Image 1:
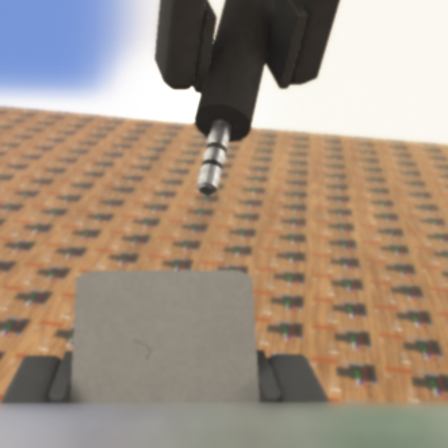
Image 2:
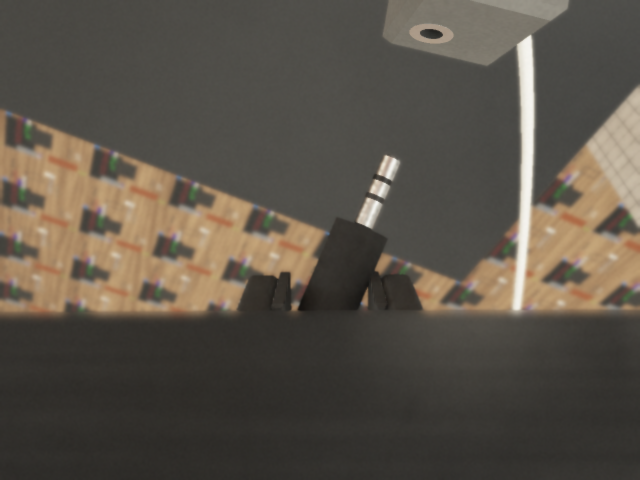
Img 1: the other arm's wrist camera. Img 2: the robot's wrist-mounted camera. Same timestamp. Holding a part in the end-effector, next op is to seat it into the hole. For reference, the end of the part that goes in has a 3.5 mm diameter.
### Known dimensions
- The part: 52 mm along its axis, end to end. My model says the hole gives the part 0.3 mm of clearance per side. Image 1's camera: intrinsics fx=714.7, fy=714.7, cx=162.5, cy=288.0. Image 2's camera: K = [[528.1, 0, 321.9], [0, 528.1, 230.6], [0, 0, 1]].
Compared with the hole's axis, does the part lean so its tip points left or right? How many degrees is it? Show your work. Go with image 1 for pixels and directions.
Tip at (206, 191)
30 mm back along its center line: (238, 54)
If it were straight, that would be at (201, 47)
The difference has a component of 37.1 px right
At about 5.52 px/mm, that's 37.1 / 5.52 = 6.7 mm
Its back end leans asin(6.7 / 30) = 13° that way, so its tip points left
Answer: left, 13°
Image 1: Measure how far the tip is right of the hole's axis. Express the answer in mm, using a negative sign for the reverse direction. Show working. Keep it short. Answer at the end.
Tip at (206, 191), hole at (195, 308)
Gap along the axis ≈ 22.0 mm
Pushed straight in, it lands at (210, 316)
Its miss has a component of 14.7 px right
Scale that way ≈ 6.63 px/mm
Offset = 14.7 / 6.63 = 2.2 mm
Answer: 2.2
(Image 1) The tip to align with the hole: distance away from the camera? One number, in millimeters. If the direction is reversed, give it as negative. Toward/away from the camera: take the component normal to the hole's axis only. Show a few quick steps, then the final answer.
Image 1: tip at (206, 191), hole at (195, 308)
Image 2: tip at (392, 156), hole at (431, 33)
Let g be the gap along the axis, d the offset away from image 1's camera, and s the offset to the right in image 1
s ≈ 2.2 mm
In image 1 it looks 19.3 mm out along the axis: 0.93 g - 0.36 d = 19.3
In image 2 it looks 21.1 mm out along the axis: 0.91 g + 0.39 d - 0.14 s = 21.1
Solving: g = 22.1 mm, d = 3.4 mm
Answer: -3.4
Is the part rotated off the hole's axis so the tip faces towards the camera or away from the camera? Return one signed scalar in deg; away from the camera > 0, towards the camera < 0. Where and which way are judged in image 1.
-3
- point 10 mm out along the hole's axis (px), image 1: (193, 247)
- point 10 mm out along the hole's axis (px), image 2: (422, 89)
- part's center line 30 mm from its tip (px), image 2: (326, 311)
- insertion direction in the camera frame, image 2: [0.17, -0.98, 0.04]
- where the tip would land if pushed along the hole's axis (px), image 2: (412, 37)
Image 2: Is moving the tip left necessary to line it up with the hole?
no
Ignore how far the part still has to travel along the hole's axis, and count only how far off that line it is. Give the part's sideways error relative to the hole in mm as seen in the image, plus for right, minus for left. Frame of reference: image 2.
-3.2 mm
